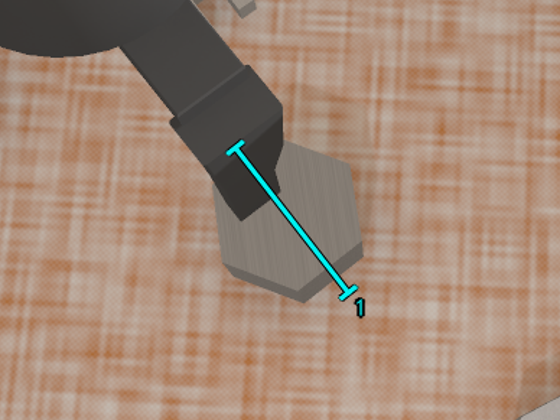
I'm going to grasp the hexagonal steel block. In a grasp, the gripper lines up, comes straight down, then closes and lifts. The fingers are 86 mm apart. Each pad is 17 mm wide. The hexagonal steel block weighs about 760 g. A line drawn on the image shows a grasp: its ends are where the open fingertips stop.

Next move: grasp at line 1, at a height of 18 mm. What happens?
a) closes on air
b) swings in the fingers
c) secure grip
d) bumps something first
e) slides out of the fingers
c
